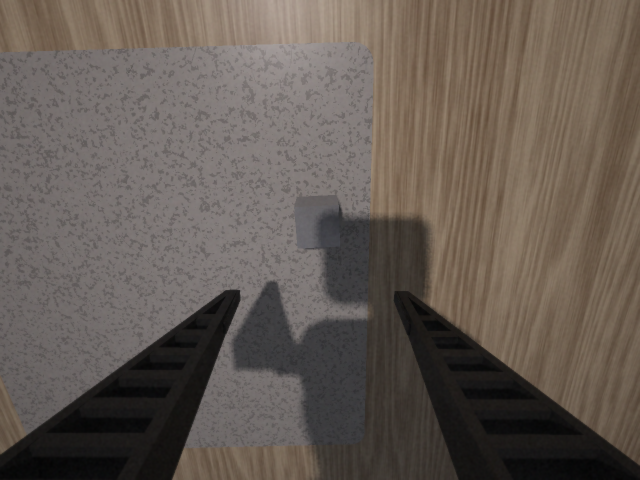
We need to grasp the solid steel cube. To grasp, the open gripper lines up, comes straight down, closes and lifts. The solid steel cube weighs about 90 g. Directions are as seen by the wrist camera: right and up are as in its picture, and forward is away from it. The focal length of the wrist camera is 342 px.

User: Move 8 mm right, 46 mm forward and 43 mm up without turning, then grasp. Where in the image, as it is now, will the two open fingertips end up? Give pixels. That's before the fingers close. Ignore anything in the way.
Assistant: (275, 202) and (390, 203)

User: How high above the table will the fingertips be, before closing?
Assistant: 9 mm

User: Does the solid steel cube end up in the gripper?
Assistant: Yes
